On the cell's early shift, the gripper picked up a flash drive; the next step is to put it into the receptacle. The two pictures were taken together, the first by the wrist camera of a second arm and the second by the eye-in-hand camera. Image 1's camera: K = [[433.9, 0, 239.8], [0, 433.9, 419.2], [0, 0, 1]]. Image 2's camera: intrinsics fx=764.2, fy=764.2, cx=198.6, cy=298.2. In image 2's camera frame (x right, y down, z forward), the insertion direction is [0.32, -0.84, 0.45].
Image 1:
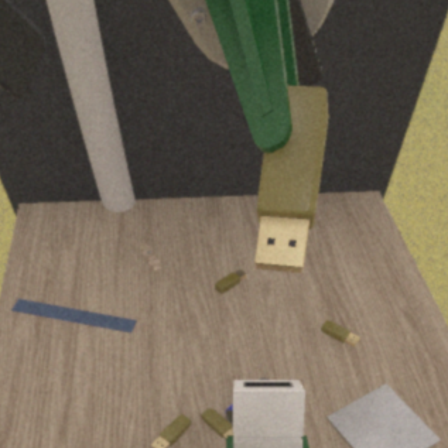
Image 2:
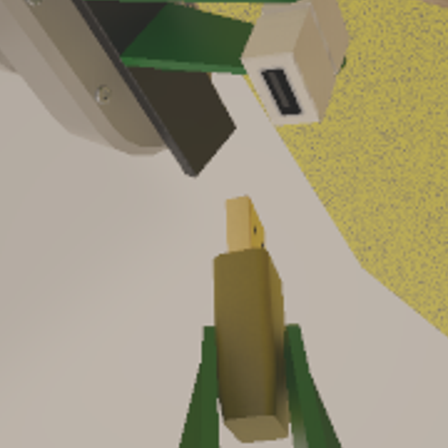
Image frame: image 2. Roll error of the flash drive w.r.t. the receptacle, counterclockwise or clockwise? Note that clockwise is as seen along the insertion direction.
clockwise

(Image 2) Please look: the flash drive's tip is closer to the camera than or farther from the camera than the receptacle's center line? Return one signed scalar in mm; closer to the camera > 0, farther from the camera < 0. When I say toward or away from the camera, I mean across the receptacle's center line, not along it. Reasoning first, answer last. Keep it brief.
Image 2: leading end at (245, 214), receptacle at (282, 92)
Image 1: leading end at (278, 268), receptacle at (268, 384)
Let g be the gap along the axis, d the offset away from image 2's camera, and s the offset to the right in image 2
s ≈ 1.7 mm
In image 2 it looks 23.0 mm out along the axis: 0.73 g + 0.68 d = 23.0
In image 1 it looks 29.1 mm out along the axis: 0.97 g - 0.13 d + 0.22 s = 29.1
Solving: g = 29.9 mm, d = 1.8 mm
Answer: -1.8

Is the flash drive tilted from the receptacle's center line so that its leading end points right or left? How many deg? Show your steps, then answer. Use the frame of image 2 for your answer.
Leading end at (245, 214)
30 mm back along its center line: (252, 360)
If it were straight, that would be at (194, 353)
The difference has a component of 57.2 px right
At about 5.9 px/mm, that's 57.2 / 5.9 = 9.7 mm
Its tail end leans asin(9.7 / 30) = 19° that way, so its leading end points left
Answer: left, 19°

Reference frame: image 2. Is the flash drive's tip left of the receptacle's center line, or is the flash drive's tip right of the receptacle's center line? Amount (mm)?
right, 1.7 mm

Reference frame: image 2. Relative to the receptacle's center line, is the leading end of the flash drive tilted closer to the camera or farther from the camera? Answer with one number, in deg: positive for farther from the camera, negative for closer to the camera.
4

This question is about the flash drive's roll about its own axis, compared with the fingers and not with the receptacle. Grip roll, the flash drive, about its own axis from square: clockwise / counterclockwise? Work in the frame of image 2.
counterclockwise
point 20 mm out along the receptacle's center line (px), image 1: (269, 309)
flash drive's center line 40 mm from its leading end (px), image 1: (300, 108)
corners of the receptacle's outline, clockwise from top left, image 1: (245, 382), (289, 382), (291, 386), (245, 386)
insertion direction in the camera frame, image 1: [0.00, 0.94, 0.33]
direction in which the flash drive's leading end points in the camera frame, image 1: [-0.13, 0.99, 0.03]
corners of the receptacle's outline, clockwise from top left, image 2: (260, 70), (282, 67), (302, 113), (281, 115)
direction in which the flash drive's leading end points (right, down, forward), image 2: [-0.01, -0.87, 0.49]
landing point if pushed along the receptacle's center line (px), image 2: (287, 100)
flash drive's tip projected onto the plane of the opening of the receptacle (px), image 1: (275, 384)

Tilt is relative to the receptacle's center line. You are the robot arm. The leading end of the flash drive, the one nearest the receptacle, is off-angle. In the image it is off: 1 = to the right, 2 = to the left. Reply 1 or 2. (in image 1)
2
